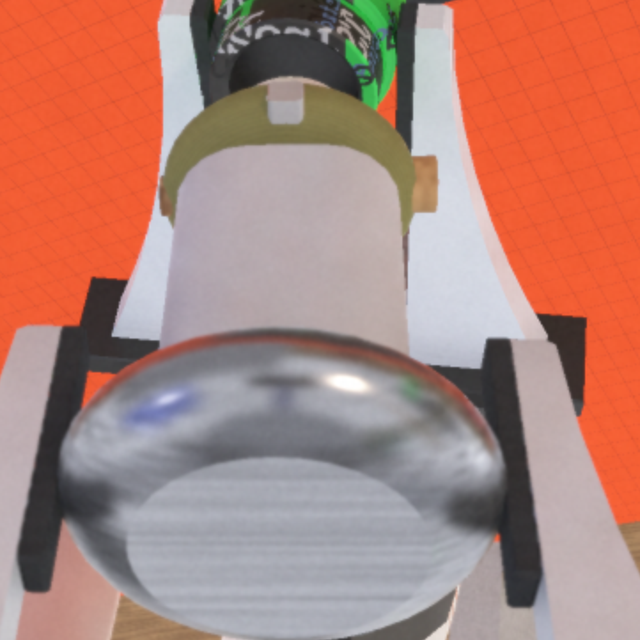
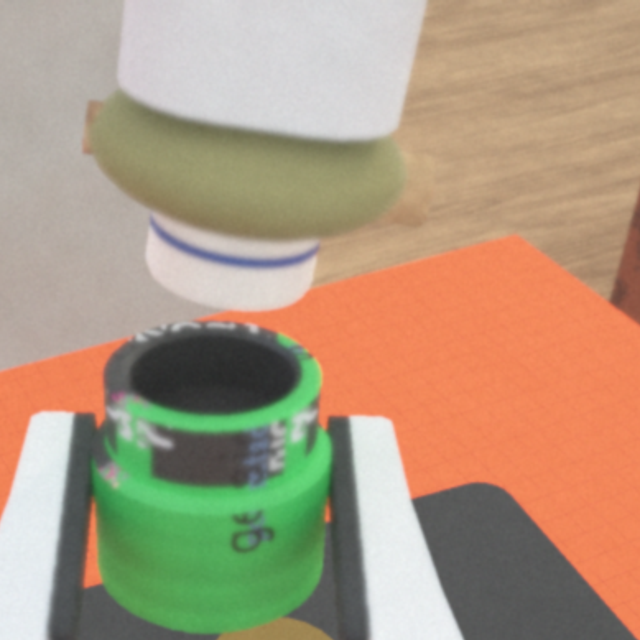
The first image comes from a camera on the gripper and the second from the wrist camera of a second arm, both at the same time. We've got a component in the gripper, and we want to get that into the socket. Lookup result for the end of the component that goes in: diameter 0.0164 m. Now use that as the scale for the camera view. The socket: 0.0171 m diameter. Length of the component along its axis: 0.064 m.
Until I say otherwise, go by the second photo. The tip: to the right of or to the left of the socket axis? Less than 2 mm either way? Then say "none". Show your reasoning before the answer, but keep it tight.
Tip at (228, 274), socket at (212, 368)
Gap along the axis ≈ 9.8 mm
Pushed straight in, it lands at (226, 360)
Its miss has a component of 13.6 px to the right
Scale that way ≈ 9.74 px/mm
Offset = 13.6 / 9.74 = 1.4 mm
Final answer: none
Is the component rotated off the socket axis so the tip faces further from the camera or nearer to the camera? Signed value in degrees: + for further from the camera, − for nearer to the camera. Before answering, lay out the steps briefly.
If it were straight, the component would be seen about 65° from end-on
It's seen about 66° from end-on
Its tail end leans 66 - 65 = 1° further from the camera, so its tip points nearer to the camera
Final answer: -1
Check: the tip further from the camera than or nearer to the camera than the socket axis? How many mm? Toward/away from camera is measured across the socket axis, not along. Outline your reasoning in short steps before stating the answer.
The second photo: tip at (228, 274), socket at (212, 368)
The first photo: tip at (291, 129), socket at (292, 95)
Let g be the gap along the axis, d the offset away from the second photo's camera, and s the offset to the right in the second photo
s ≈ 1.4 mm
In the second photo it looks 9.4 mm out along the axis: 0.87 g + 0.49 d = 9.4
In the first photo it looks 4.1 mm out along the axis: 0.59 g - 0.79 d - 0.18 s = 4.1
Solving: g = 9.8 mm, d = 1.8 mm
Final answer: Further, 1.8 mm
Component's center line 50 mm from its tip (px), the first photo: (282, 434)
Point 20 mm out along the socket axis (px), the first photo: (267, 191)
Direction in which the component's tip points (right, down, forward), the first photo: [0.03, -0.72, 0.69]
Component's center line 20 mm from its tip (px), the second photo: (261, 72)
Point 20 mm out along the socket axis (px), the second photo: (215, 181)
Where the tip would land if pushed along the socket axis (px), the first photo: (302, 84)
